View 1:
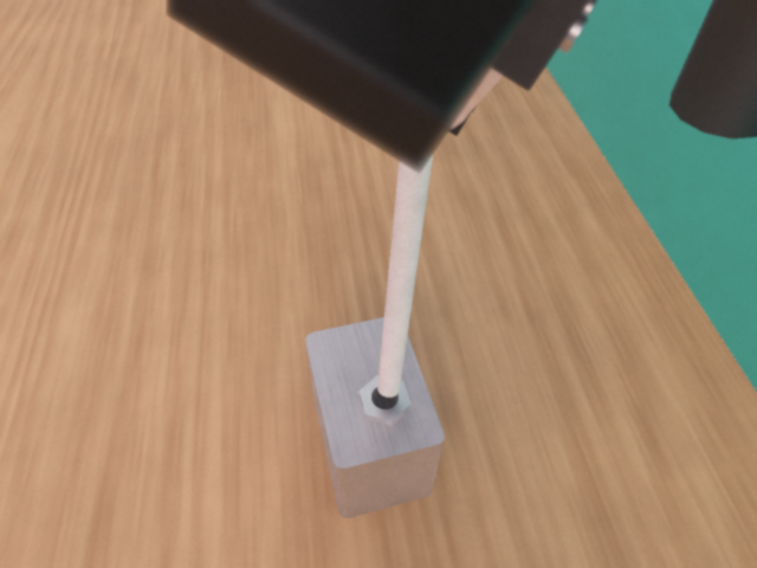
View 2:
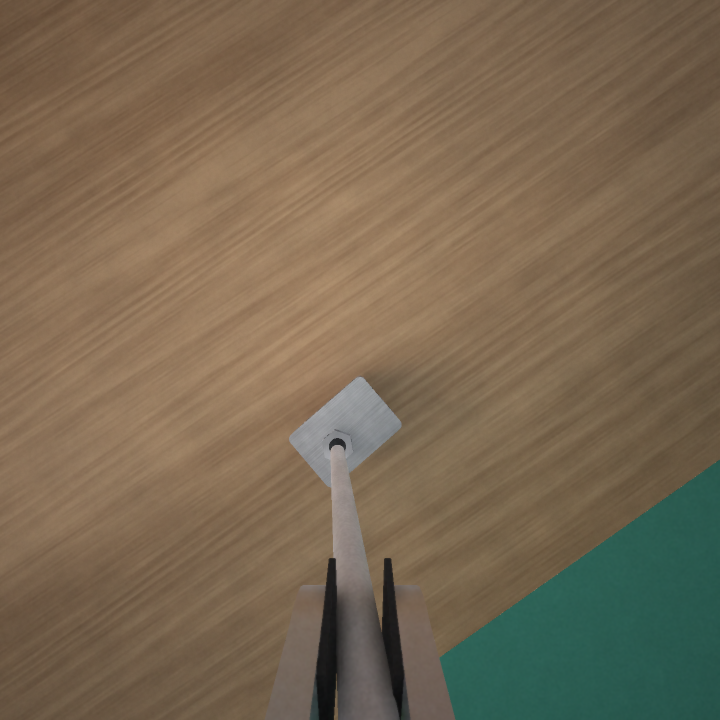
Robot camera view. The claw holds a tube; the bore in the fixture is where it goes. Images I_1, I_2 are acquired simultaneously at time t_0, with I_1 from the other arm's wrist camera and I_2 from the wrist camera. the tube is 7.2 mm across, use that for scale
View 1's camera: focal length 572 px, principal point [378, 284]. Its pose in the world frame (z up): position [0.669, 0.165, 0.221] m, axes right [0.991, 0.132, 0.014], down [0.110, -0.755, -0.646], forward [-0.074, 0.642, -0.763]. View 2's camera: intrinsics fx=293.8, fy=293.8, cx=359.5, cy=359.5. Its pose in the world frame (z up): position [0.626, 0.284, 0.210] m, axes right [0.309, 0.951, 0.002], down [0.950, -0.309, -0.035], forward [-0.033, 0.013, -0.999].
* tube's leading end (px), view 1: [388, 387]
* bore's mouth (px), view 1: [384, 397]
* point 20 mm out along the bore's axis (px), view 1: [386, 364]
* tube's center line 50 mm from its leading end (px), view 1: [401, 276]
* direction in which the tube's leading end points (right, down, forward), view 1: [-0.06, 0.72, 0.70]
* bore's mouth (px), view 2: [337, 446]
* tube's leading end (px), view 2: [337, 451]
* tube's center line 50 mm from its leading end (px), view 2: [341, 490]
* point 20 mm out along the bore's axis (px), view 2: [334, 457]
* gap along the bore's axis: 6 mm
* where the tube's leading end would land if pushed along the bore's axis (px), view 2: [338, 448]
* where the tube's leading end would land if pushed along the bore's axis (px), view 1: [388, 397]

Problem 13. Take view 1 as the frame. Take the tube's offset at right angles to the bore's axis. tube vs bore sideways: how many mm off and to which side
1 mm, right

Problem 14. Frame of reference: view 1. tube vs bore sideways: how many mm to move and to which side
1 mm, left

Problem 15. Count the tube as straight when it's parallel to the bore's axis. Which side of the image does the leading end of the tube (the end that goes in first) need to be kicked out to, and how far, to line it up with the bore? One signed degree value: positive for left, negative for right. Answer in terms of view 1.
-2°

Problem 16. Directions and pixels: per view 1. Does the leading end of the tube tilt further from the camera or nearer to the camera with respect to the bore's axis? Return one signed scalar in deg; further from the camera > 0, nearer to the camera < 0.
-6

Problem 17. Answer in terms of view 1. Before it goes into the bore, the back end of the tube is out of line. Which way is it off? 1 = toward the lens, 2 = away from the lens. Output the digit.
2
